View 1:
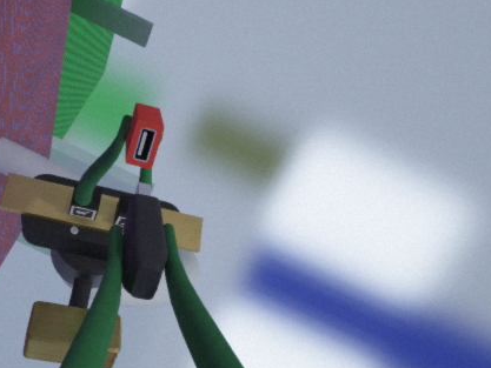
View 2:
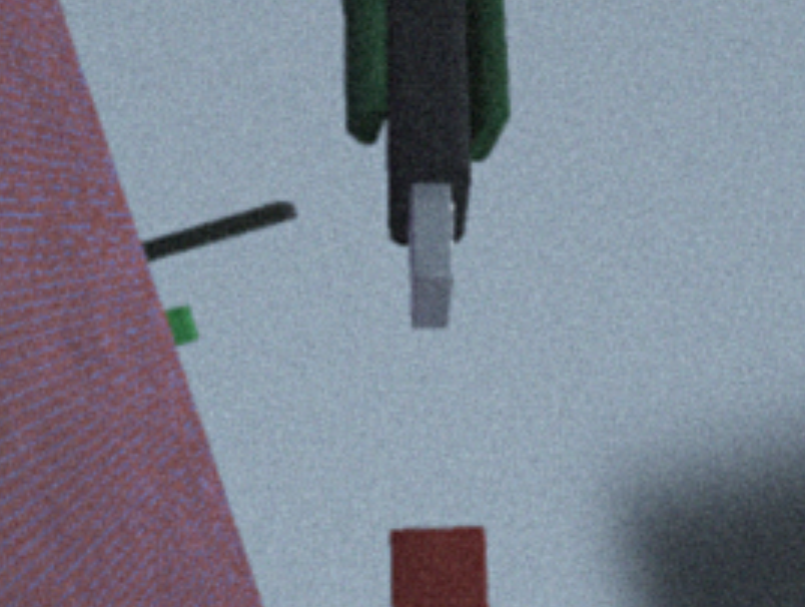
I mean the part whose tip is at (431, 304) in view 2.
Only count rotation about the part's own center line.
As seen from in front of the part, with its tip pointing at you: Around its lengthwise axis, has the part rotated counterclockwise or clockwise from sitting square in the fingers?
counterclockwise
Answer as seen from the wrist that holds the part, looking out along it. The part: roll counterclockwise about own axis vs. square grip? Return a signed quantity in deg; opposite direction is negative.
-14
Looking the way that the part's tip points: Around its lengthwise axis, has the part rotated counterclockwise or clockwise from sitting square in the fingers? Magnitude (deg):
14° clockwise
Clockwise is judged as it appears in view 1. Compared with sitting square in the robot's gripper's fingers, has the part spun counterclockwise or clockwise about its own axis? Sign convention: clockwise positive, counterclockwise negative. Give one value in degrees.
14
